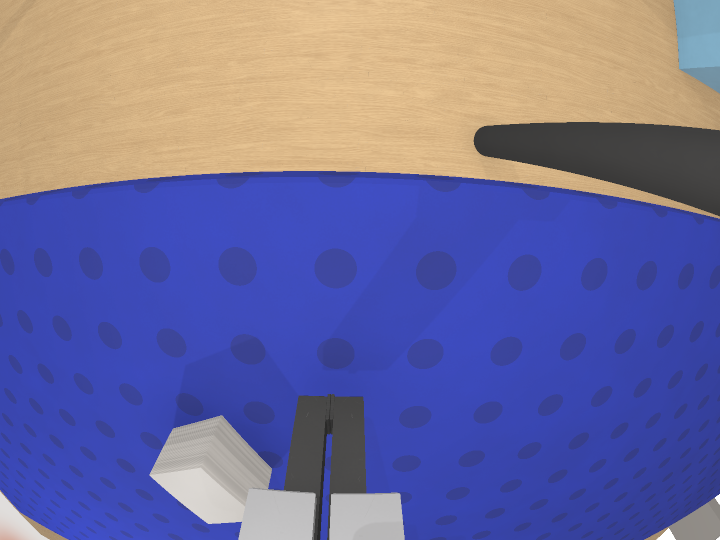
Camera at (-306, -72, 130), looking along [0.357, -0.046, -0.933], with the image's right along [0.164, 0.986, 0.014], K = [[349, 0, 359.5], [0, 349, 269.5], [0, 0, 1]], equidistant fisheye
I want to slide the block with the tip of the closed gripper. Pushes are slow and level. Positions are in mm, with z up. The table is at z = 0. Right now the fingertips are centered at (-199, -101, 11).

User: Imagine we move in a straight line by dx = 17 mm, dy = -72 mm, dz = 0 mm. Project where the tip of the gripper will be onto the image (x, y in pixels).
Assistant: (207, 433)

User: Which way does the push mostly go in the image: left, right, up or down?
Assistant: left

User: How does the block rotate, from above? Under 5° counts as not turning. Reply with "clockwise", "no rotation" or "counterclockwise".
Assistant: counterclockwise
